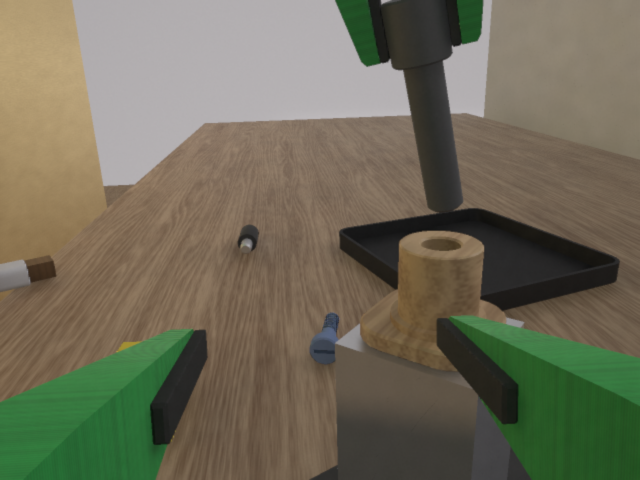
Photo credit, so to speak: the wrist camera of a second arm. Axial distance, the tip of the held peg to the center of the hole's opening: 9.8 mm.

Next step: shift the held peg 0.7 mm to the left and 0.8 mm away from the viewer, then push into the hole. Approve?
Not yet. That move goes the wrong way. Swing the held peg's top 10.8 degrees to the right and 9.4 degrees away from the viewer, pivoting on its leading end. Shift the held peg 0.7 mm to the left and 0.8 mm toward the viewer. Then guide it straight in.

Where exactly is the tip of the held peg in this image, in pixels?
(445, 205)

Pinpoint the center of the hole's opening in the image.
(440, 243)

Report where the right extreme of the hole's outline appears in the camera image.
(461, 244)

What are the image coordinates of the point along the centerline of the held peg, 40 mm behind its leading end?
(419, 42)

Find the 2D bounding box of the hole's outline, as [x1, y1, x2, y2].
[420, 237, 461, 250]

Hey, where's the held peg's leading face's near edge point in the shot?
(445, 212)

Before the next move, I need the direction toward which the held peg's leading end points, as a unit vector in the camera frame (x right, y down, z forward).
[0.25, 0.87, 0.42]

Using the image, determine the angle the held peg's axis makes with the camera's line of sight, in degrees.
65.6 degrees

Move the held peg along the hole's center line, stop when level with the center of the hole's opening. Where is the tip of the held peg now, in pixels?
(443, 242)

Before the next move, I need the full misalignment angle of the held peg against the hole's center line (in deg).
14.3 degrees
